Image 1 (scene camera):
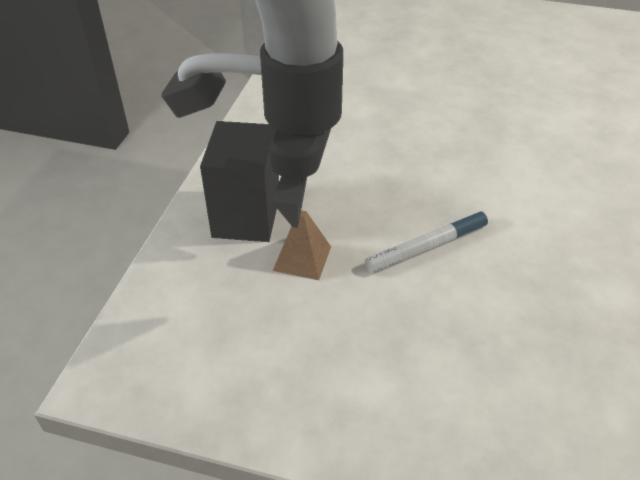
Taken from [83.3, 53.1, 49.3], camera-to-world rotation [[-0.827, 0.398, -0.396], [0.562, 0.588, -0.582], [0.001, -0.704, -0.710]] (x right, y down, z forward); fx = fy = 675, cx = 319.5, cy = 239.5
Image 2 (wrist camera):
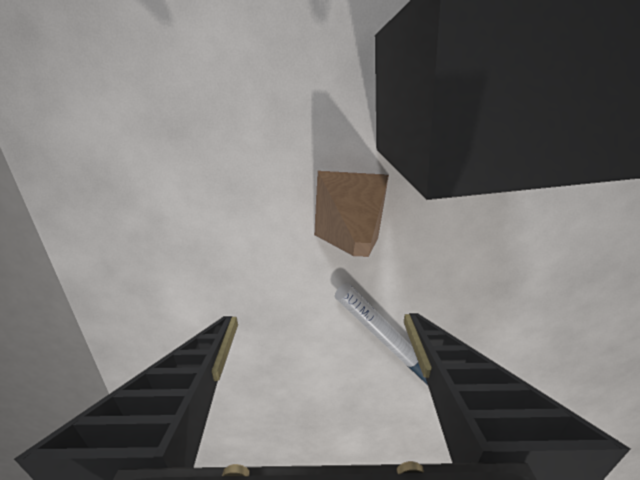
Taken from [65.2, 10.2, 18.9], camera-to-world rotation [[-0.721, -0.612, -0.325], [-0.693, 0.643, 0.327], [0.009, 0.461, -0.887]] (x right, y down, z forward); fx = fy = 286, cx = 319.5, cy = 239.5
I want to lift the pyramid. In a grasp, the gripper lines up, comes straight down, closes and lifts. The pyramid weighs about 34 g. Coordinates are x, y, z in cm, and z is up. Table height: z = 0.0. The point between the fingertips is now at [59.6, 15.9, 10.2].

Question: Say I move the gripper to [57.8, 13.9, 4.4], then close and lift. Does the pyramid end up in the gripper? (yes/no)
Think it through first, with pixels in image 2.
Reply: Open fingertips: [308, 245] and [423, 243]
Their height above the table: 4.4 cm
Way in: clear.
The fingers overlap it by 1.7 cm from their tips.
Width at the pads: 1.9 cm
Once gripped, the pads press on it about 20° from head-on.
Weight: about 34 g
Center of mass: [352, 216], 0.7 cm horizontally from the middle of where it's gripped
The pads can hold that.
Answer: yes
